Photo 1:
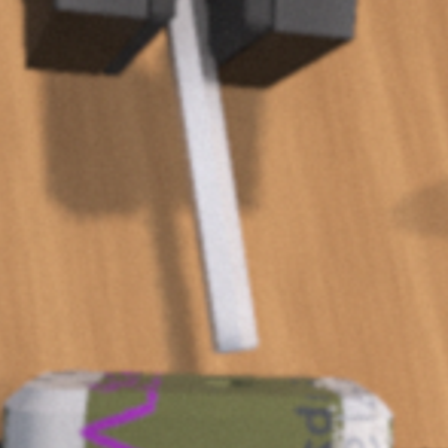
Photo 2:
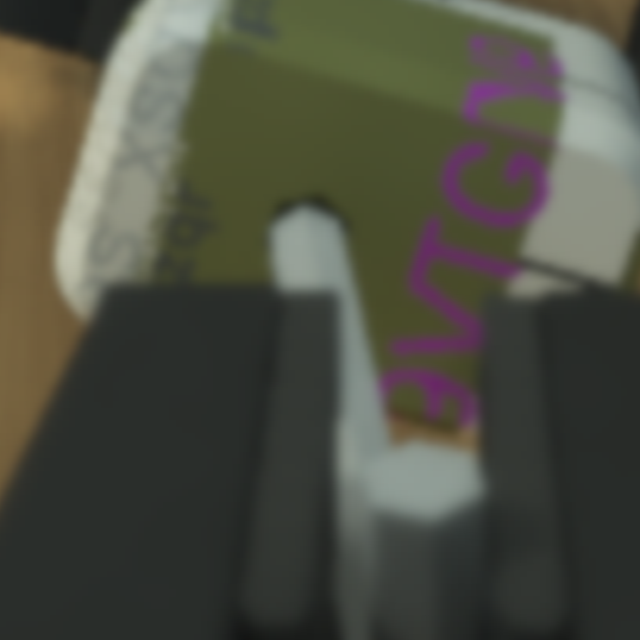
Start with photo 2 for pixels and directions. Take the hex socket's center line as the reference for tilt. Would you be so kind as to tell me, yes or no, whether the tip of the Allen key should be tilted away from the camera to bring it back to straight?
Yes
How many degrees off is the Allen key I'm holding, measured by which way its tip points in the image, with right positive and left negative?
-10°
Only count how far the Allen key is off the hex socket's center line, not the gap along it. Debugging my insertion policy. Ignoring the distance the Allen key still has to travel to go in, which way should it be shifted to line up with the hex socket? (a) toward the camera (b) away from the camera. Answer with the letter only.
b
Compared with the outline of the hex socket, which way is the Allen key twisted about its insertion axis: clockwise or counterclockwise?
It's twisted counterclockwise.
